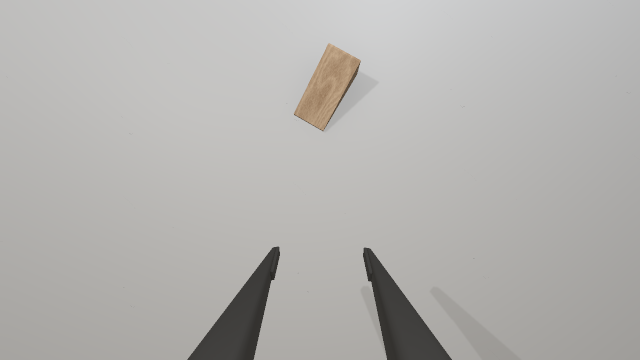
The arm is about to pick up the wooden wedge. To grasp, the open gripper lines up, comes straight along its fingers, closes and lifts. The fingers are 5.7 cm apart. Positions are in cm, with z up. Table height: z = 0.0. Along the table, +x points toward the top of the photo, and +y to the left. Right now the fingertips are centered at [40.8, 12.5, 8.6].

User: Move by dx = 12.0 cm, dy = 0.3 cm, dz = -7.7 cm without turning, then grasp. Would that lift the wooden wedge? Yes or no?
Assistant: No

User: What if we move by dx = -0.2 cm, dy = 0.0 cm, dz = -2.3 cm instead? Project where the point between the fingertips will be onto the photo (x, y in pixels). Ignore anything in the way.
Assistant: [321, 247]

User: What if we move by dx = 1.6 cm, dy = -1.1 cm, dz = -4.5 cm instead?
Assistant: [334, 221]

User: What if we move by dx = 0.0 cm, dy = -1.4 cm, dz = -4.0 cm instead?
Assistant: [338, 241]

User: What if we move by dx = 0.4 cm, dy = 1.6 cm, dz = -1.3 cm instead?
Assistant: [300, 241]

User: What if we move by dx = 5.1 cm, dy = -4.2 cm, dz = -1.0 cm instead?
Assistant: [377, 178]

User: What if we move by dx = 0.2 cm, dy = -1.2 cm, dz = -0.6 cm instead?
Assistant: [338, 246]

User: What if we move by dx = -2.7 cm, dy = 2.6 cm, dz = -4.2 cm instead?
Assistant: [290, 273]

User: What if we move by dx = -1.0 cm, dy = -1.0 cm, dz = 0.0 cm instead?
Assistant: [336, 265]
